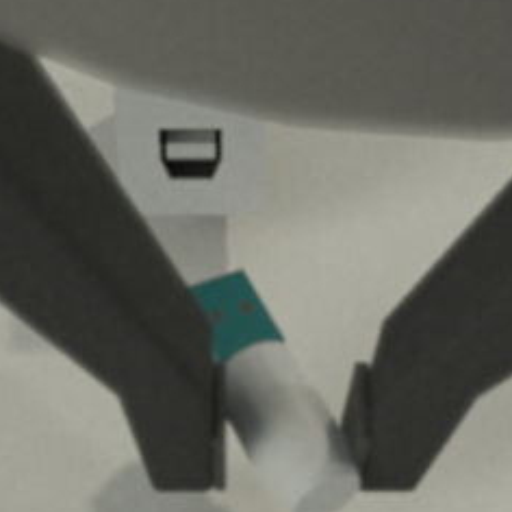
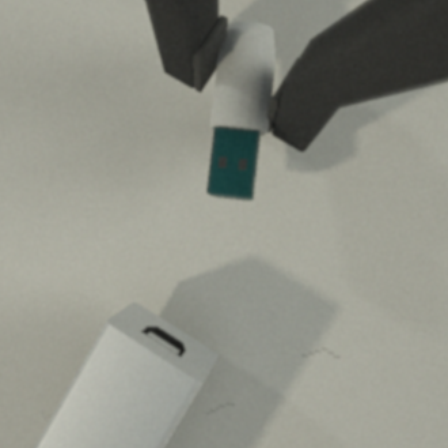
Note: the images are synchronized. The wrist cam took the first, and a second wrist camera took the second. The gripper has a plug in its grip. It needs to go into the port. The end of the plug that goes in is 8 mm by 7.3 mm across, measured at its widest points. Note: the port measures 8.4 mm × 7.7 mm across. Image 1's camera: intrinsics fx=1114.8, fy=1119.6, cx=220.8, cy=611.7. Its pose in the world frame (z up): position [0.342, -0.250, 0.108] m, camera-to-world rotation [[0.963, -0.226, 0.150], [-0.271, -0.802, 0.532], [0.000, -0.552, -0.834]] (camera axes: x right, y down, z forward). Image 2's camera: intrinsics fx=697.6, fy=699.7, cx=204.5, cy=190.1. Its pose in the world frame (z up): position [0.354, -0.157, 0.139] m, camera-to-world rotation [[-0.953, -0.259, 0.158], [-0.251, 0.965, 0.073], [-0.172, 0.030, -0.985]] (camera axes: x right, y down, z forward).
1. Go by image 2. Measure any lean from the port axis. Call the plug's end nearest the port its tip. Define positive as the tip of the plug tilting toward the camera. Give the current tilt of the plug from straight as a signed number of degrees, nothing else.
10.0

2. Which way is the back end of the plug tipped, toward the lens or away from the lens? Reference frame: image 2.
Away from the lens

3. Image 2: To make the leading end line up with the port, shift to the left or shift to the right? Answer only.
Right

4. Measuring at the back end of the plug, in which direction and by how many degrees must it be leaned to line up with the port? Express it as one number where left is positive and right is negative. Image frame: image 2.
-23.7°

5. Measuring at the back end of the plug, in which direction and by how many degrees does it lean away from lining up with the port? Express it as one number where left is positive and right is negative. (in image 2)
+23.7°

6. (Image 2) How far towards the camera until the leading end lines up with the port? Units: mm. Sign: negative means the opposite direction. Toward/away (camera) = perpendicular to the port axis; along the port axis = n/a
0
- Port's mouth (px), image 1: x=190, y=154
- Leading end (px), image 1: x=210, y=298
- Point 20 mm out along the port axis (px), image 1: x=188, y=253
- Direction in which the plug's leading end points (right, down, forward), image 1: [-0.41, -0.82, 0.39]
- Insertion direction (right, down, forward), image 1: [0.00, -0.83, 0.55]
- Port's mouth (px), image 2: x=165, y=339
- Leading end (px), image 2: x=230, y=197
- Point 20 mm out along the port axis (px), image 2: x=221, y=245
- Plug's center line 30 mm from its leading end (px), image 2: x=250, y=32
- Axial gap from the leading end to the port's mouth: 28 mm
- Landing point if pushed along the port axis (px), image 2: x=152, y=330
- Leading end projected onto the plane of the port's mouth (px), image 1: x=211, y=155
